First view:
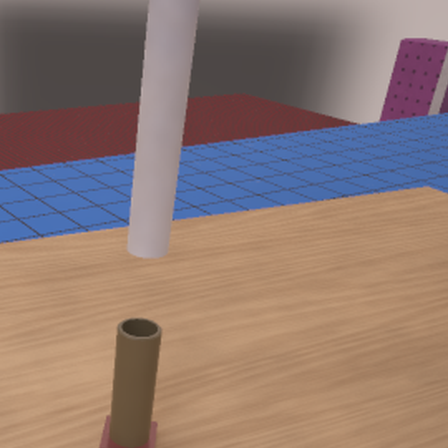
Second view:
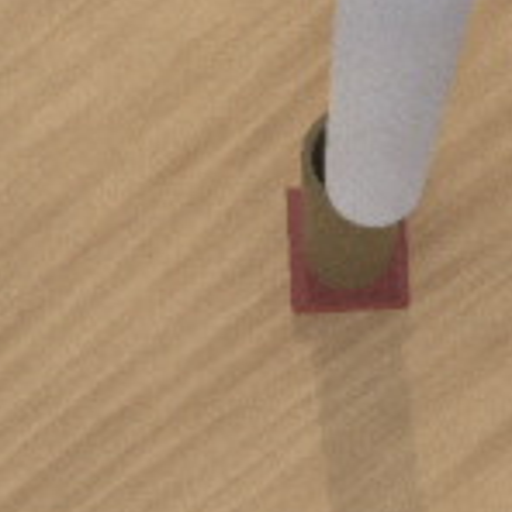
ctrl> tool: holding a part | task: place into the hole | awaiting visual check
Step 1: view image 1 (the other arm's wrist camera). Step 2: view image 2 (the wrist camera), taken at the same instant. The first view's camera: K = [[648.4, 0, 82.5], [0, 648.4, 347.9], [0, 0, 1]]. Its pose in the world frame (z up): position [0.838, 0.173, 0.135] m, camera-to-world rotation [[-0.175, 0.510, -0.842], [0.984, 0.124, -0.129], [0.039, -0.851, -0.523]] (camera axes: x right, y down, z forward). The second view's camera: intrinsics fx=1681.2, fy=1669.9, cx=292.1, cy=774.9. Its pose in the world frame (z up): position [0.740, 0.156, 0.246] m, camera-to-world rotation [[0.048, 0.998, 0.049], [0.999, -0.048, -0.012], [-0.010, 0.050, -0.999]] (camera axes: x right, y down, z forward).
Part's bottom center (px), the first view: (147, 249)
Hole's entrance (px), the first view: (139, 327)
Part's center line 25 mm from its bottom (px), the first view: (158, 147)
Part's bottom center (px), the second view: (374, 176)
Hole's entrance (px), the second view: (355, 157)
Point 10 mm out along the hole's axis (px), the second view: (358, 128)
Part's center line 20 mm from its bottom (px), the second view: (385, 108)
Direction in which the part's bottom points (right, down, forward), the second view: [0.00, -0.05, 1.00]
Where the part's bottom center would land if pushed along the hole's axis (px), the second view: (365, 249)
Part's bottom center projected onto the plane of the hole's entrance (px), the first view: (137, 347)

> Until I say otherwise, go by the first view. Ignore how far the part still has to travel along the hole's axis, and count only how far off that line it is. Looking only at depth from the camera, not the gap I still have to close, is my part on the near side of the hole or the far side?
It's on the near side.

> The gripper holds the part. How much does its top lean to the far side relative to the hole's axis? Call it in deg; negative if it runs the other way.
-0.2

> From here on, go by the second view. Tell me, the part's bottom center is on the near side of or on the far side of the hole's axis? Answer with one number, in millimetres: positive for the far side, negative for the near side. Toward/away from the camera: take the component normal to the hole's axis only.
-10.7

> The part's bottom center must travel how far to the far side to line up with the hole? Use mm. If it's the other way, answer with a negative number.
10.7
